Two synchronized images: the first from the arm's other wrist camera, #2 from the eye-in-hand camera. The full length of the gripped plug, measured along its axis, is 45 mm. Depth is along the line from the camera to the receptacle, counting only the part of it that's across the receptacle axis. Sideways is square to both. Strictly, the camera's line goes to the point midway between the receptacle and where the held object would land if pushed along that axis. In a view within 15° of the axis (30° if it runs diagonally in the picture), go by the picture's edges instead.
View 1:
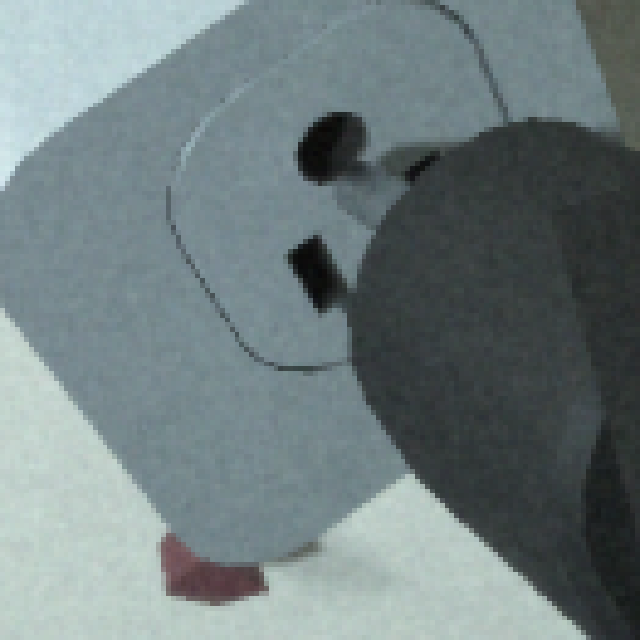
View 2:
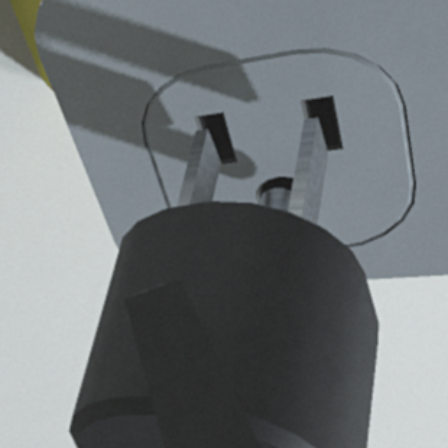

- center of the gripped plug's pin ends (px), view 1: (386, 234)
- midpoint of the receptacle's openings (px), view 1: (357, 195)
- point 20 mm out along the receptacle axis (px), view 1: (483, 318)
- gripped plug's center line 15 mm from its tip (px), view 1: (487, 303)
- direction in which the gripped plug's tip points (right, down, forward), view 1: [-0.40, -0.31, 0.87]
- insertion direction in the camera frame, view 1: [-0.38, -0.45, 0.81]
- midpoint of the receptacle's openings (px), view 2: (275, 162)
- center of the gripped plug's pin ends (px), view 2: (270, 167)
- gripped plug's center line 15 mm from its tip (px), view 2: (252, 262)
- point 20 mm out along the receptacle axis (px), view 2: (263, 274)
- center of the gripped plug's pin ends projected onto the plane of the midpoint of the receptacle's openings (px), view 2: (272, 148)
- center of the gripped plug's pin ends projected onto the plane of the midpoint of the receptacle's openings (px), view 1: (365, 214)
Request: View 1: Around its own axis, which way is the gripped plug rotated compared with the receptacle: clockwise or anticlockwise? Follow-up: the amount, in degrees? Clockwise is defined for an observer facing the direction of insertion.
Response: anticlockwise, 2 degrees
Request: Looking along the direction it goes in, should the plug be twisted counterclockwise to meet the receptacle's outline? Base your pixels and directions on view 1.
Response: No.
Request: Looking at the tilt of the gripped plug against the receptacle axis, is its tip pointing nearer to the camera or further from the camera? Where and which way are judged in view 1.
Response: further
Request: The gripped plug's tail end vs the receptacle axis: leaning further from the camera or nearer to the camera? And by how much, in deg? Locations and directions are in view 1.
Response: nearer, 6 degrees
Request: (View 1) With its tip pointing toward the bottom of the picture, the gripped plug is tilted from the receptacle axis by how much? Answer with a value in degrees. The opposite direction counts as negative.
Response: 7
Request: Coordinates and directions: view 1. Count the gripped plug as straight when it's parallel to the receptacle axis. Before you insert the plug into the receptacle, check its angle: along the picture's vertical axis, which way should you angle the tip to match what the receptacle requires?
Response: Up
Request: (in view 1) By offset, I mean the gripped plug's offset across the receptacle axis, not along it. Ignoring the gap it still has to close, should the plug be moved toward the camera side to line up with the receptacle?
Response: Yes
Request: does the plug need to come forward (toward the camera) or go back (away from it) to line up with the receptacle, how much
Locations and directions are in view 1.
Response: forward, 2.3 mm
